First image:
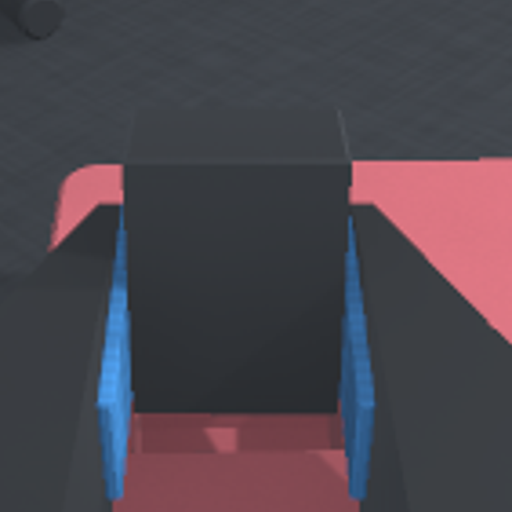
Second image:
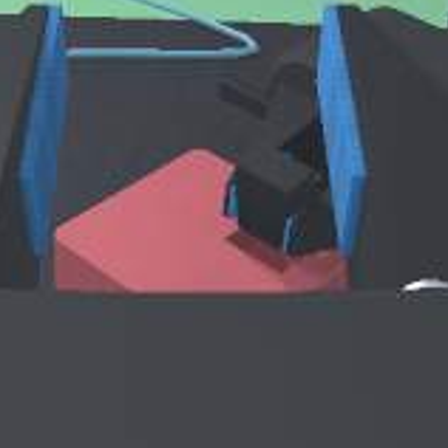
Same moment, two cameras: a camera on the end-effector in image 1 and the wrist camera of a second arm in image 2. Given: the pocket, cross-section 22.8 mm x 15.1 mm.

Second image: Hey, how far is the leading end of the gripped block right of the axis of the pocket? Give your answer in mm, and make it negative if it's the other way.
1.5
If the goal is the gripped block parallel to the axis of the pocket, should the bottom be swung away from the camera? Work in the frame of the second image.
no
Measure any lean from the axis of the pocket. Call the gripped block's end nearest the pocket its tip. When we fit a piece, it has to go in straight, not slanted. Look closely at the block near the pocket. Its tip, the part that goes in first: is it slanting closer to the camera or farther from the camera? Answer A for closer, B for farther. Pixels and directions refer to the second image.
B
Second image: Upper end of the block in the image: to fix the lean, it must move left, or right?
right
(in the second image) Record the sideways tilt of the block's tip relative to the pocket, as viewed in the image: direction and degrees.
Right, 6°
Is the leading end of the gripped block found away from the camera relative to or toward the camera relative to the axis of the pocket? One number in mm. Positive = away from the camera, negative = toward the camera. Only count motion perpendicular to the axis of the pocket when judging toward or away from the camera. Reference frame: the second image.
2.0
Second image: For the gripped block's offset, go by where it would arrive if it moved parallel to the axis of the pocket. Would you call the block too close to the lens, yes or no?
No
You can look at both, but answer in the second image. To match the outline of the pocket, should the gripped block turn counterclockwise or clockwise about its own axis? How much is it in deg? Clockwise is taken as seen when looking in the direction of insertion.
1° counterclockwise
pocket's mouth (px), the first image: (236, 396)
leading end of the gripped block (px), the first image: (235, 380)
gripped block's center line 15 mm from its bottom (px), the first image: (236, 255)
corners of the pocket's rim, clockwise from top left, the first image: (137, 351), (333, 348), (345, 445), (130, 449)
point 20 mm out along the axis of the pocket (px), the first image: (236, 254)
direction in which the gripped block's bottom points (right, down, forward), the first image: [0.00, 0.88, 0.48]
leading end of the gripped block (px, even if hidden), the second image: (274, 230)
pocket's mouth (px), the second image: (267, 244)
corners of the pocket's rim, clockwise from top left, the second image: (225, 239), (254, 219), (309, 250), (281, 272)
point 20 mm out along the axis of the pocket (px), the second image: (275, 196)
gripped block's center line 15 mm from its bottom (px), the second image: (275, 197)
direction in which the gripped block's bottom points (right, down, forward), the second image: [0.04, 0.80, 0.60]
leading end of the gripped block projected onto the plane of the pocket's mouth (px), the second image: (272, 241)
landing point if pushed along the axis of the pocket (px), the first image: (235, 412)
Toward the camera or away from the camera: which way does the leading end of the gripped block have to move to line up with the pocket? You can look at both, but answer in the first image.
away
